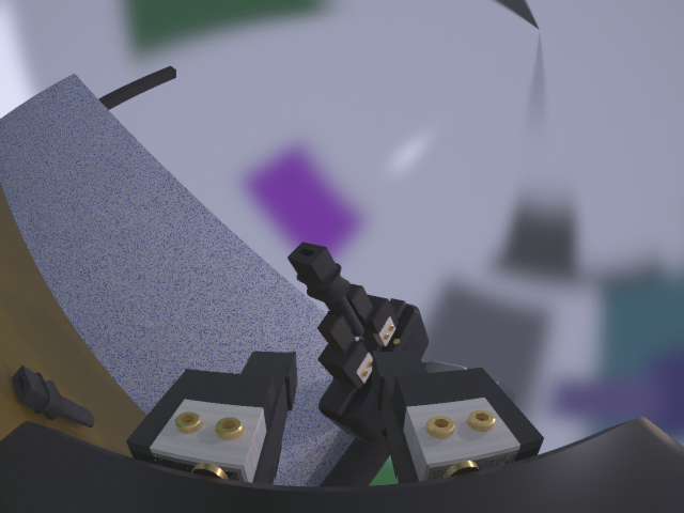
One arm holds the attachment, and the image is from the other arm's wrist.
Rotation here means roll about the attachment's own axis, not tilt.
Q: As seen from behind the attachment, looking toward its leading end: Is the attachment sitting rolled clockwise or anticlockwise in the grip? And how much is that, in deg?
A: anticlockwise, 6 degrees
